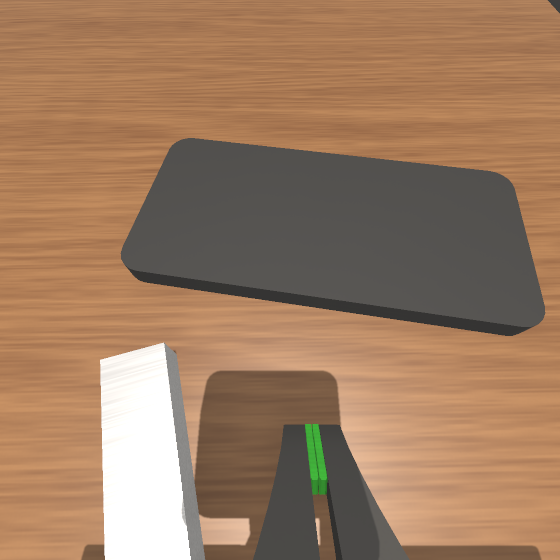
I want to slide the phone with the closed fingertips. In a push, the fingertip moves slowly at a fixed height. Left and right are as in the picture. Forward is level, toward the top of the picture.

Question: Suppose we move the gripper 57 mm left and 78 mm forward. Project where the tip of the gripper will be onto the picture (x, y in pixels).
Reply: (171, 232)

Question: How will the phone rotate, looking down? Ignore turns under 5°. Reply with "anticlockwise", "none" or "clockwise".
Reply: clockwise
